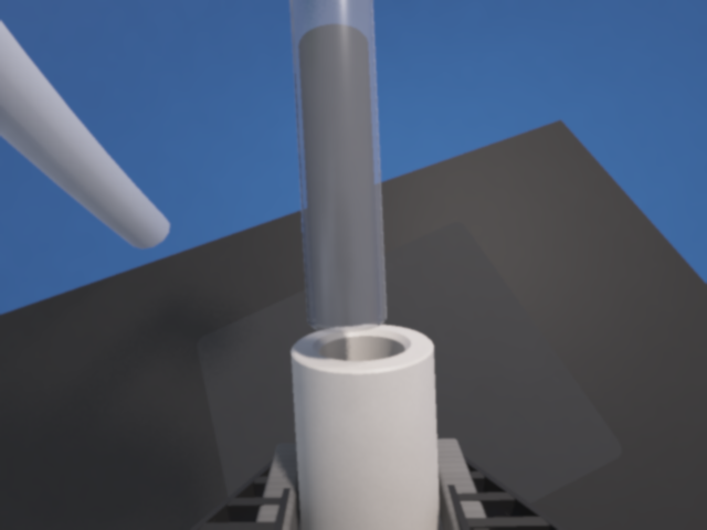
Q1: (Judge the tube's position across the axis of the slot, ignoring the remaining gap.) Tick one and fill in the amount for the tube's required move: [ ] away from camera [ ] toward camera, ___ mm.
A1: Away from camera, 6.0 mm

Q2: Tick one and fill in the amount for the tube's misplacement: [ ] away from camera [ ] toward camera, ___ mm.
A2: Toward camera, 6.0 mm

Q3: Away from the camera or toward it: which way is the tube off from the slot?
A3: toward

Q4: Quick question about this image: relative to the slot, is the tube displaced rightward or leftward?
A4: It's displaced leftward.

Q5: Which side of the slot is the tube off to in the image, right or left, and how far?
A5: Left, 3.0 mm

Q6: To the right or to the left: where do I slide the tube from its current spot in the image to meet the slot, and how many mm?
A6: To the right, 3.0 mm
